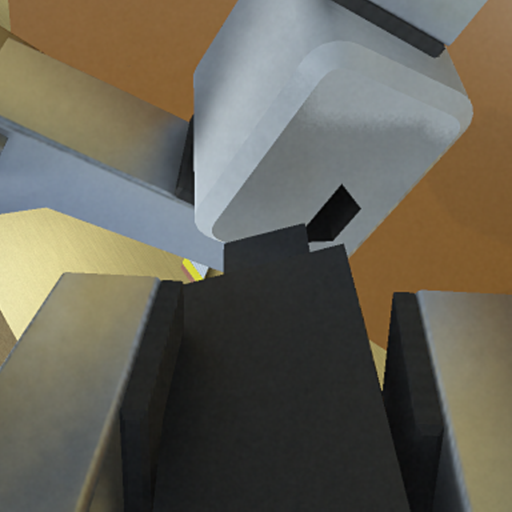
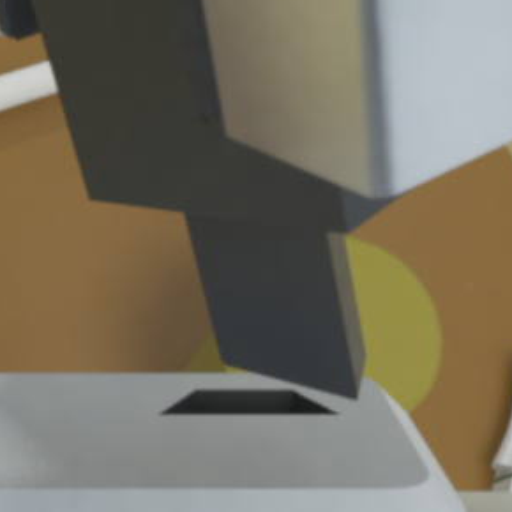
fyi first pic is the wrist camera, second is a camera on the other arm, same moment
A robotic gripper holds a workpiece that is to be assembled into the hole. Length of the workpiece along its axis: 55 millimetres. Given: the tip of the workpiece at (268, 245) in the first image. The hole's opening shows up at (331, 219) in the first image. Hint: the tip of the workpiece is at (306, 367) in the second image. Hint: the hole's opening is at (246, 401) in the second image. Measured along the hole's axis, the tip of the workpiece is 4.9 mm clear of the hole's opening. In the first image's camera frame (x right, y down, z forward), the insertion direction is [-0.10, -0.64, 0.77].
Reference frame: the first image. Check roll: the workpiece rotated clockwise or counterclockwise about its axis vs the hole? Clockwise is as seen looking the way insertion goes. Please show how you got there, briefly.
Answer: Across its tip, its midline runs from (230, 254) to (306, 235)
Matched to the hole, that would run from (249, 274) to (287, 214)
So it's rolled about 46° clockwise
Final answer: clockwise
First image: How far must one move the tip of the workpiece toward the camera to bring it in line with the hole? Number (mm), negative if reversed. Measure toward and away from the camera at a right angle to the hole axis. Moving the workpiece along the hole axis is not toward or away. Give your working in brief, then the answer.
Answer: The first image: tip at (268, 245), hole at (331, 219)
The second image: tip at (306, 367), hole at (246, 401)
Let g be the gap along the axis, d the offset away from the first image's camera, and s the offset to the right in the first image
s ≈ -7.7 mm
In the first image it looks 1.4 mm out along the axis: 0.73 g + 0.68 d + 0.04 s = 1.4
In the second image it looks 3.1 mm across the axis (right is positive): 0.74 d - 0.68 s = 3.1
Solving: g = 5.0 mm, d = -2.9 mm
Final answer: -2.9
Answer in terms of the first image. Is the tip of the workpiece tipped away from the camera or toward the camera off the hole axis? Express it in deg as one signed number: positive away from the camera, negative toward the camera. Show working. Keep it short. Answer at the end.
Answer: If it were straight, the workpiece would be seen about 48° from end-on
It's seen about 31° from end-on
Its tail end leans 48 - 31 = 17° toward the camera, so its tip points away from the camera
Final answer: 17
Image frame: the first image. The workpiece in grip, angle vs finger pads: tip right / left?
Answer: left
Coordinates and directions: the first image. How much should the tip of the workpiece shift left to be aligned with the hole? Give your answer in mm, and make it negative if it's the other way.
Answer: -7.7
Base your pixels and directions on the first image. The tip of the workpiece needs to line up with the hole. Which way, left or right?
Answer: right
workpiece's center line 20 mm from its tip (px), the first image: (277, 362)
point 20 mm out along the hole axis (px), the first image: (359, 365)
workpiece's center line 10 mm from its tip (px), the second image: (269, 196)
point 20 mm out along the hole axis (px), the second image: (254, 73)
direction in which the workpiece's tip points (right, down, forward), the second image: [0.24, 0.88, 0.42]
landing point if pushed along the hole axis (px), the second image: (303, 452)
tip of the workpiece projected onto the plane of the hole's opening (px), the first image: (264, 213)
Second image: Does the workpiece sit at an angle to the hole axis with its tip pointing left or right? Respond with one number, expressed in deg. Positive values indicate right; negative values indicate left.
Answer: 13
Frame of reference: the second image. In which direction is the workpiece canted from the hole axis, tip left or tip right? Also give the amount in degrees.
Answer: 13° right
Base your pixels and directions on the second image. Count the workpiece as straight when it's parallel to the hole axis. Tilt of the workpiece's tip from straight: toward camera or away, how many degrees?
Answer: Away, 12°
